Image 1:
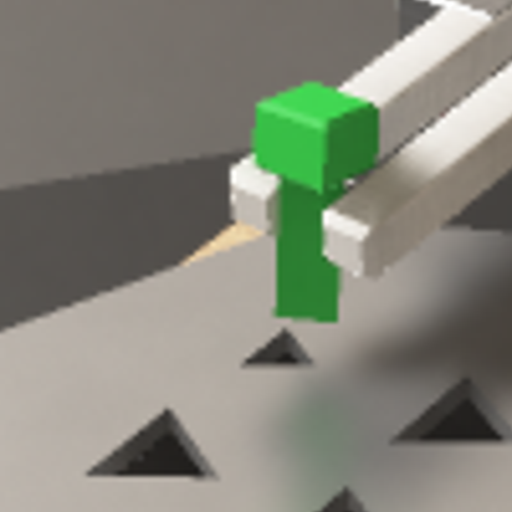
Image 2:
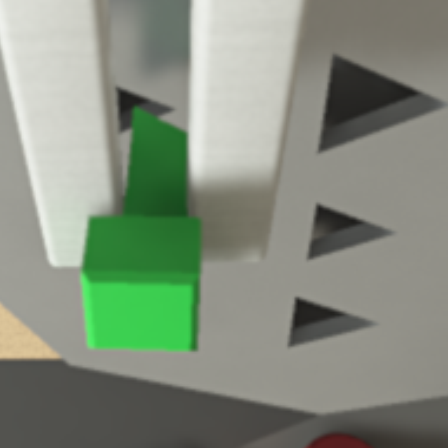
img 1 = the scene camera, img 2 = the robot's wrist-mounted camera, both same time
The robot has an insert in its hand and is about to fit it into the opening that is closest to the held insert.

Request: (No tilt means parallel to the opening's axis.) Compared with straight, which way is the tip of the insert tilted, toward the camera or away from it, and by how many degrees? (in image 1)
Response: Toward the camera, 8.6°
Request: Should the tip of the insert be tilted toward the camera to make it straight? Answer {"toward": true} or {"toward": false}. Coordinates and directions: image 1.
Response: {"toward": false}
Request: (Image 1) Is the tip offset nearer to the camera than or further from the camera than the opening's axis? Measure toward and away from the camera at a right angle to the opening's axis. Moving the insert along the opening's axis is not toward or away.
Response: Nearer
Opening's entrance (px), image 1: [281, 352]
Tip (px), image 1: [309, 312]
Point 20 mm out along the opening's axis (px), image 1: [271, 250]
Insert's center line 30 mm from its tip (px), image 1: [316, 141]
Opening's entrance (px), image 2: [129, 110]
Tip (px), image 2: [155, 135]
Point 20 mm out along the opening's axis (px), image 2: [122, 211]
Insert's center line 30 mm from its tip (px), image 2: [144, 279]
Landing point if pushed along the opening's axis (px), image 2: [157, 96]
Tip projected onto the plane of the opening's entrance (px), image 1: [312, 352]
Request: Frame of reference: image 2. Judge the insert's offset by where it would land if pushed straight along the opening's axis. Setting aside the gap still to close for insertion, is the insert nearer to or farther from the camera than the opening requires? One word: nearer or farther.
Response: nearer
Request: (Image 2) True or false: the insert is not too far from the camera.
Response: True
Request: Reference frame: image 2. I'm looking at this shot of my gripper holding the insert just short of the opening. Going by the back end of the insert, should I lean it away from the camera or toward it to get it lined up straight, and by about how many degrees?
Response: Away from the camera, 10.9°
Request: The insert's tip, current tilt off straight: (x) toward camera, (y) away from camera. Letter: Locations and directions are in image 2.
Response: y
